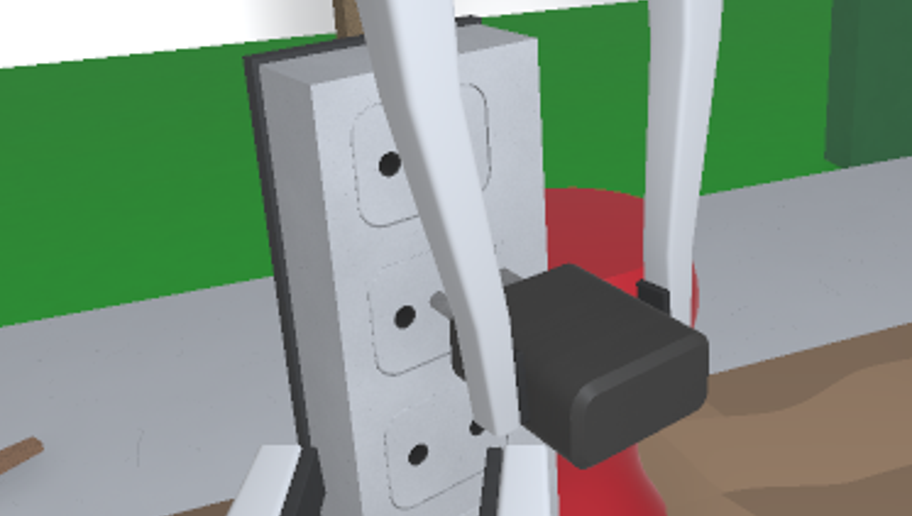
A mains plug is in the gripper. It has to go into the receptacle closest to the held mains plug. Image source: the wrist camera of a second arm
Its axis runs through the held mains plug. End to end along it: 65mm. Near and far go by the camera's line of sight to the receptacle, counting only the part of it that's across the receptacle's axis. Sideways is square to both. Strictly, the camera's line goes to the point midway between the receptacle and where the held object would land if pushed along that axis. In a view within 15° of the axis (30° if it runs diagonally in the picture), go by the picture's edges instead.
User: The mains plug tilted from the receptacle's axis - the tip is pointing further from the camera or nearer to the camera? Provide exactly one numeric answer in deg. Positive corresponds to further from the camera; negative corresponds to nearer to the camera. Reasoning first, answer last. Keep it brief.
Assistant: If it were straight, the mains plug would be seen about 41° from end-on
It's seen about 41° from end-on
Its back end leans 41 - 41 = 0°
=> 0
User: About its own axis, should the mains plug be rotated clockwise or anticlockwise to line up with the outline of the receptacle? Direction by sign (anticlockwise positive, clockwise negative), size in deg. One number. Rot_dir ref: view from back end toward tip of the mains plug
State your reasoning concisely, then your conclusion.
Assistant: Across its tip, its midline runs from [469, 279] to [470, 294]
Matched to the receptacle, that would run from [469, 279] to [470, 294]
So it's rolled about 0°
=> 0
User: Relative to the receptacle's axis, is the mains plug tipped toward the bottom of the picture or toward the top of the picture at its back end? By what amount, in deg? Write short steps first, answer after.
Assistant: Tip at [469, 287]
50 mm back along its center line: [600, 371]
If it were straight, that would be at [605, 363]
The difference has a component of 9.3 px toward the bottom of the picture
At about 4.82 px/mm, that's 9.3 / 4.82 = 1.9 mm
Its back end leans asin(1.9 / 50) = 2° that way, so its tip points toward the top of the picture
=> down, 2°
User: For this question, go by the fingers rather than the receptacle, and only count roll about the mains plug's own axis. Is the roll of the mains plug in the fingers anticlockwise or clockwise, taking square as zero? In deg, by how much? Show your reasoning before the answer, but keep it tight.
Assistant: Across its tip, its midline runs from [469, 279] to [470, 294]
Square in the fingers, that would run from [469, 279] to [470, 294]
So it's rolled about 0°
=> 0°
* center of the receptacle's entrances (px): [437, 304]
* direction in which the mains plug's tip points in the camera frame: [-0.64, -0.26, 0.72]
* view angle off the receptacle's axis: 40°
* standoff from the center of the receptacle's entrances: 7.9 mm
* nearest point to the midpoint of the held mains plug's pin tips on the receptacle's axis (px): [455, 315]
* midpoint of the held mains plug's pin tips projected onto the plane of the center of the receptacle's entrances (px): [451, 276]
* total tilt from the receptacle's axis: 2°
